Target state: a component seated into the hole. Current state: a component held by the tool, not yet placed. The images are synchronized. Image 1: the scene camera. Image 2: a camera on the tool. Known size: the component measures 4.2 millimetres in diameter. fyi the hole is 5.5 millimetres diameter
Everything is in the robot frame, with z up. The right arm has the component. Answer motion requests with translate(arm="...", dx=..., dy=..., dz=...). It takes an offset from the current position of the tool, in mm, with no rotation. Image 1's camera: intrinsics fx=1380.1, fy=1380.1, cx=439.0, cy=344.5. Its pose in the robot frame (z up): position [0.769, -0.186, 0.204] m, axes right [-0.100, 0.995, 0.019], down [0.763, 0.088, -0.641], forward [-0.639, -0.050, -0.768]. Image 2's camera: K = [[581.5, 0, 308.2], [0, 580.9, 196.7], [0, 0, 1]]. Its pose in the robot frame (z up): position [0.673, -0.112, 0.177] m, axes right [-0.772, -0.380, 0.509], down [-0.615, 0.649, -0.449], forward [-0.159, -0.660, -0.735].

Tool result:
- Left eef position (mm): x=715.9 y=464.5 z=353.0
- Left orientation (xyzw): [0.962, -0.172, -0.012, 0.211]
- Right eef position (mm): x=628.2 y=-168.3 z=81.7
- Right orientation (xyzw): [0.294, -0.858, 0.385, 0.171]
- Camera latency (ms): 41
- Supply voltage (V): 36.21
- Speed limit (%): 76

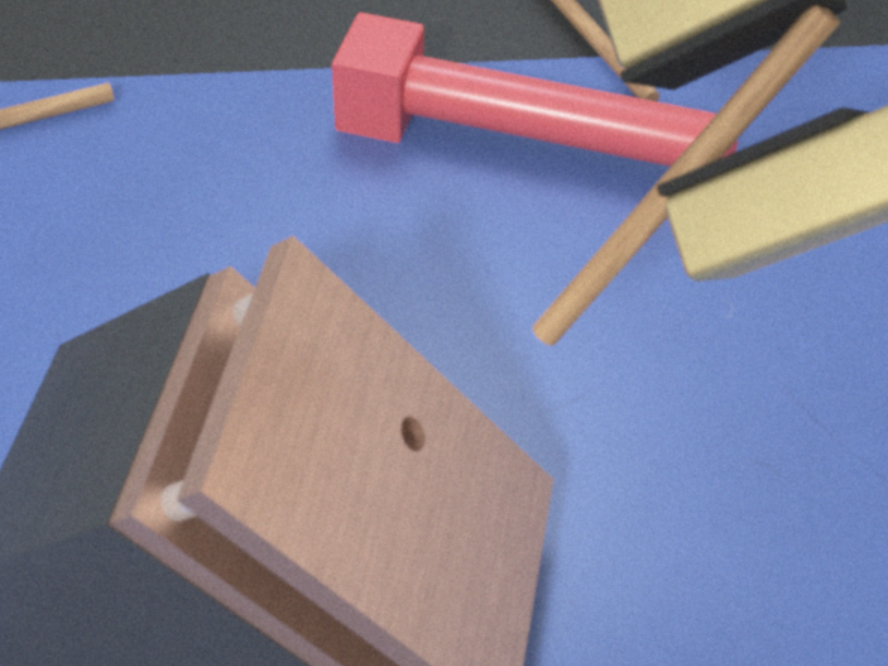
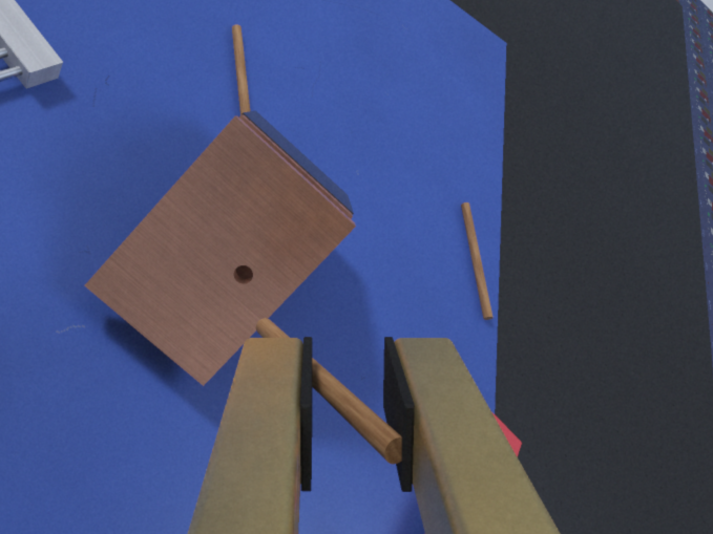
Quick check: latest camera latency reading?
41 ms

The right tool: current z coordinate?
81.7 mm

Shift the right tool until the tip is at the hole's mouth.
translate(arm="right", dx=8.3, dy=-17.9, dz=-15.5)

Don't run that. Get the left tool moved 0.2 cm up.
translate(arm="left", dx=0.0, dy=0.0, dz=2.0)
